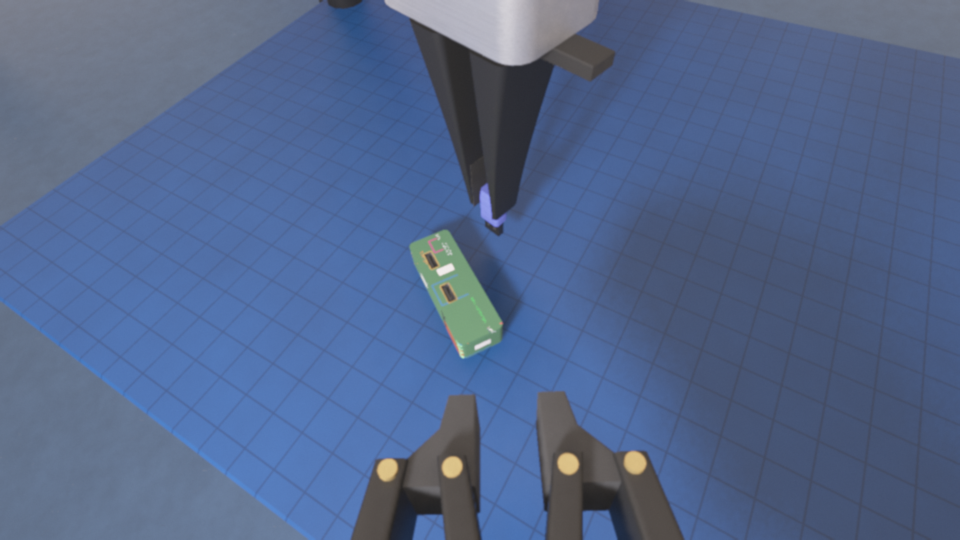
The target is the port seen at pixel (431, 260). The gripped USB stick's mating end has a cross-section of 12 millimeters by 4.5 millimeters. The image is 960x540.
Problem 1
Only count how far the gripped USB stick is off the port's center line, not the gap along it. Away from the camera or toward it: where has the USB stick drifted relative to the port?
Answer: Away from it
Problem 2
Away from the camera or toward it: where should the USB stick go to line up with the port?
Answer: Toward it
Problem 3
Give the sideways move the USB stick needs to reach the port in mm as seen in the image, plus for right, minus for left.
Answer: -41.3 mm
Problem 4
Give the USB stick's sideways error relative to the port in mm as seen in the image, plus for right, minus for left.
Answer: +41.3 mm
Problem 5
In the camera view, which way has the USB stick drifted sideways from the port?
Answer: To the right
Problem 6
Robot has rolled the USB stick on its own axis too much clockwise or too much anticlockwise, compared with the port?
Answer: anticlockwise
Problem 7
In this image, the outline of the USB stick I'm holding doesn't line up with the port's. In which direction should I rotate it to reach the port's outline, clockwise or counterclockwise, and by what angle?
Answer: Clockwise, 19°.
